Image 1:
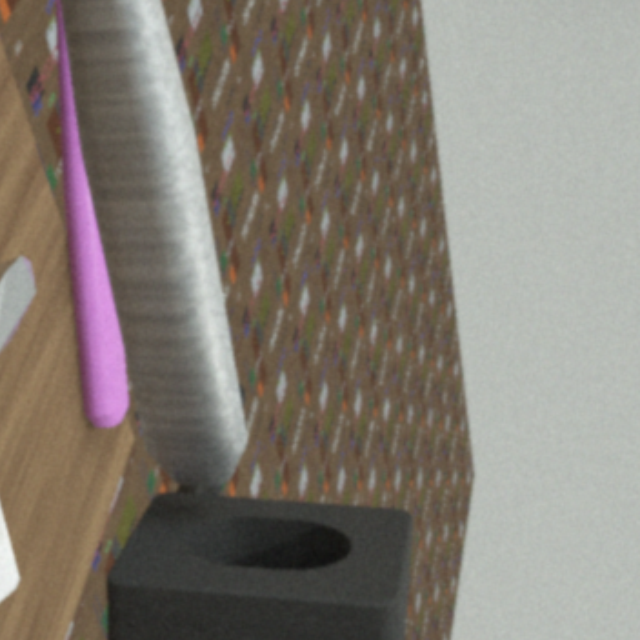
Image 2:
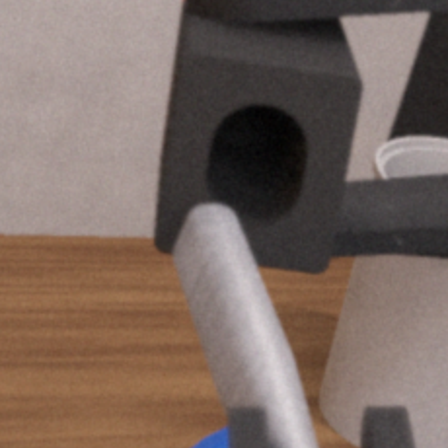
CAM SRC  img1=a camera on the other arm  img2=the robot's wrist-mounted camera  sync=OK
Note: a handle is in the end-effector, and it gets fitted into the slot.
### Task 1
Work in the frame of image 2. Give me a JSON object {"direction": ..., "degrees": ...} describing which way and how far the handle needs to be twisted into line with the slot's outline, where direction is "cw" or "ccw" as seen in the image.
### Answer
{"direction": "ccw", "degrees": 13}

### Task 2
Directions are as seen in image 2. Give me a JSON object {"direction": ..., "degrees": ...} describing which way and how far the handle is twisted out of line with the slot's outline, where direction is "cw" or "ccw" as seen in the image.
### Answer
{"direction": "cw", "degrees": 13}

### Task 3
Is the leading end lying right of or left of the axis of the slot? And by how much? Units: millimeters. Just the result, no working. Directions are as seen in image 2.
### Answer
8.1 mm left

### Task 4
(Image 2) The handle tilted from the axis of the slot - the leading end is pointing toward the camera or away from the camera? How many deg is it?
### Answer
10 degrees toward

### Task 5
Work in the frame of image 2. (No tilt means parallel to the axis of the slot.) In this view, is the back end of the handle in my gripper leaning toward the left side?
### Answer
No

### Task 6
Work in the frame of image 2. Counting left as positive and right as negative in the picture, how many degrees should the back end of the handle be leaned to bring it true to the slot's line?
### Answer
10°

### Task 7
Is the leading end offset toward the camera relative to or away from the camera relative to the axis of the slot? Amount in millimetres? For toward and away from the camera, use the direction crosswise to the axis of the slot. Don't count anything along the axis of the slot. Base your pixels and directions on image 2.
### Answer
6.7 mm away

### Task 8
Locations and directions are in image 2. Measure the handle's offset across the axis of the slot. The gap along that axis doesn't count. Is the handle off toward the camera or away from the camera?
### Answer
away from the camera

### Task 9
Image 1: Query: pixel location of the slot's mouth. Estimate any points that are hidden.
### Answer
[267, 542]

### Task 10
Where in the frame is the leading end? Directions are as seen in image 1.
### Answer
[202, 475]

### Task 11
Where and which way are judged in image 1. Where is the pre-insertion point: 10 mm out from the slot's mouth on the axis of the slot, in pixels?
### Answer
[269, 451]

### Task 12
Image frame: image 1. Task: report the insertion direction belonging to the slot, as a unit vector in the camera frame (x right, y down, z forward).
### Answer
[0.00, 0.90, 0.43]

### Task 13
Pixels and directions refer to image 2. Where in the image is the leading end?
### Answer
[199, 226]

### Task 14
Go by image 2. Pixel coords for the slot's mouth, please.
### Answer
[256, 166]

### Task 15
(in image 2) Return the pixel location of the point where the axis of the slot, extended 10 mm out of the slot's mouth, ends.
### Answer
[258, 190]

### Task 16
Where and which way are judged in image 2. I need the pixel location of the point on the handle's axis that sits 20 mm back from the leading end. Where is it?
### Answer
[228, 304]

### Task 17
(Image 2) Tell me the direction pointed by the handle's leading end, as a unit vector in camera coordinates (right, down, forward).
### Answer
[-0.21, -0.55, 0.81]

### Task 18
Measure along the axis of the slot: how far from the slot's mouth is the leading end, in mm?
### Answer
4.3 mm

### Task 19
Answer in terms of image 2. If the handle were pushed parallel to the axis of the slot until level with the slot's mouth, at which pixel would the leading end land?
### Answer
[199, 215]

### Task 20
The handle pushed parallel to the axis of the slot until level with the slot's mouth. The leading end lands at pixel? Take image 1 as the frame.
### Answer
[202, 512]
